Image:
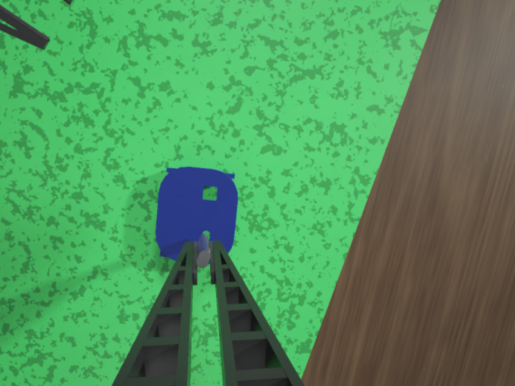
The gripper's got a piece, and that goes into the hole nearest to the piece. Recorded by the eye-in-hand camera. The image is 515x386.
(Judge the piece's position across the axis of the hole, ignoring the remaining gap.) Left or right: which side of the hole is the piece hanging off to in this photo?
left

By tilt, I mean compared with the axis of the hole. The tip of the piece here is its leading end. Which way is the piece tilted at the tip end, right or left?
Left

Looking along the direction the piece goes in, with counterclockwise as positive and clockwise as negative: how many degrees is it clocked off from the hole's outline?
-16°

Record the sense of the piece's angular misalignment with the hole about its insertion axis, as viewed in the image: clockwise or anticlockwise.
clockwise

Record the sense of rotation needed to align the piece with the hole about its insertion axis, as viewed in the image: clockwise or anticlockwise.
anticlockwise

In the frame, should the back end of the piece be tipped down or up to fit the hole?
down

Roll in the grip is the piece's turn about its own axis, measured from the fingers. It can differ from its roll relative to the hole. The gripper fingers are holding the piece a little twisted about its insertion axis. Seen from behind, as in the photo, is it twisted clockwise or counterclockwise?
Clockwise
